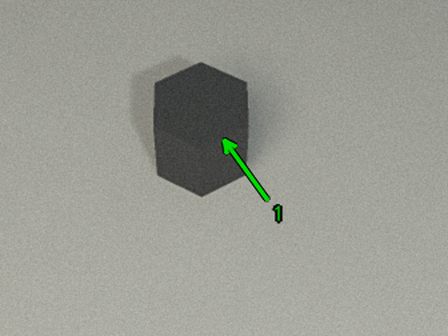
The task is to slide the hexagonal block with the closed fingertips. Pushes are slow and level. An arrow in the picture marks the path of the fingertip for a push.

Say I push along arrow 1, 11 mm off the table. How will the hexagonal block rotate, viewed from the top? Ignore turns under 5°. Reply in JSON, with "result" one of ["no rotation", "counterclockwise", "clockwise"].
{"result": "counterclockwise"}
